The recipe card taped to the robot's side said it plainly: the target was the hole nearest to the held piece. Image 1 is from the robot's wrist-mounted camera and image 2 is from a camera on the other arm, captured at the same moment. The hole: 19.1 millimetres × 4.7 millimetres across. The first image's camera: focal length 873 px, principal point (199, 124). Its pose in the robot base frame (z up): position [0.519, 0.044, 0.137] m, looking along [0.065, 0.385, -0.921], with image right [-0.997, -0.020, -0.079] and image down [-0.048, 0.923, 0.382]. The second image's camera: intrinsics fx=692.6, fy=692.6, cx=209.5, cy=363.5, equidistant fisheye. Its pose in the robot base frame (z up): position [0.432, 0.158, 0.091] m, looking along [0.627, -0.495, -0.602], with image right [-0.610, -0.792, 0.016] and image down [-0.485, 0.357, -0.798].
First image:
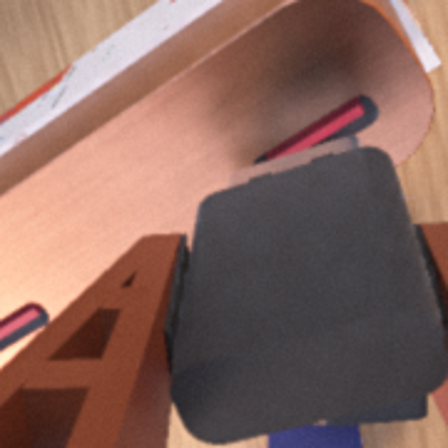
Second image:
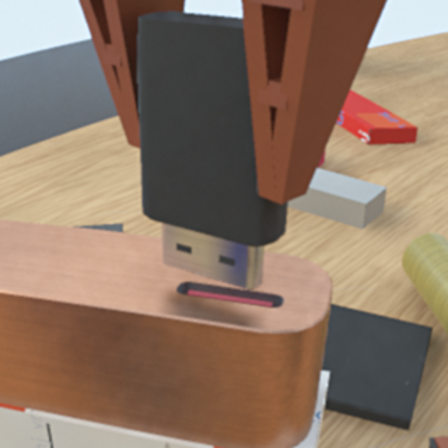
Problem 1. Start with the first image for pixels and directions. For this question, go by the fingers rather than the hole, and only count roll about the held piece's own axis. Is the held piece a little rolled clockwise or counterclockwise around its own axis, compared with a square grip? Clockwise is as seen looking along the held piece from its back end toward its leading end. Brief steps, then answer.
Across its leading end, its midline runs from (228, 188) to (364, 146)
Square in the fingers, that would run from (224, 171) to (367, 164)
So it's rolled about 16° counterclockwise
Answer: counterclockwise
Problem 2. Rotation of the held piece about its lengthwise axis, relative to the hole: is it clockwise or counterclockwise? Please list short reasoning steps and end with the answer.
Across its leading end, its midline runs from (228, 188) to (364, 146)
Matched to the hole, that would run from (237, 203) to (356, 130)
So it's rolled about 15° clockwise
Answer: clockwise
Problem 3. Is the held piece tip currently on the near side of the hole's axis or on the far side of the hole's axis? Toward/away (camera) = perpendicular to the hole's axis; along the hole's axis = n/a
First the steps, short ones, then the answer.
The first image: leading end at (295, 167), hole at (314, 141)
The second image: leading end at (211, 272), hole at (229, 294)
Let g be the gap along the axis, d the offset away from the first image's camera, and s the offset to the right in the first image
s ≈ -2.8 mm
In the first image it looks 3.3 mm out along the axis: 0.4 g + 0.92 d + 0.03 s = 3.3
In the second image it looks 3.7 mm out along the axis: 0.86 g - 0.38 d - 0.35 s = 3.7
Solving: g = 4.0 mm, d = 1.9 mm
Answer: far side
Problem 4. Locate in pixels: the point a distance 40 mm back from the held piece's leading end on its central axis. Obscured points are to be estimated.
(305, 359)
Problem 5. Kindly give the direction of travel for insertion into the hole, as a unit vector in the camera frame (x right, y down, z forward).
[0.08, -0.38, 0.92]
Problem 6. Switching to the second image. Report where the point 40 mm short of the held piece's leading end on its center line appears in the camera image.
(215, 39)
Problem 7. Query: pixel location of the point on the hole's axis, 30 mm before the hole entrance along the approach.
(235, 128)
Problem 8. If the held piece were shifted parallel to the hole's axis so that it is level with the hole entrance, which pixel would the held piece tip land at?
(210, 292)
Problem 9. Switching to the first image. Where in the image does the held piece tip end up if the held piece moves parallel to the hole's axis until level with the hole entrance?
(294, 155)
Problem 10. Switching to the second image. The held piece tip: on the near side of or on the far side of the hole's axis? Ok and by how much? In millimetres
far side, 0.5 mm
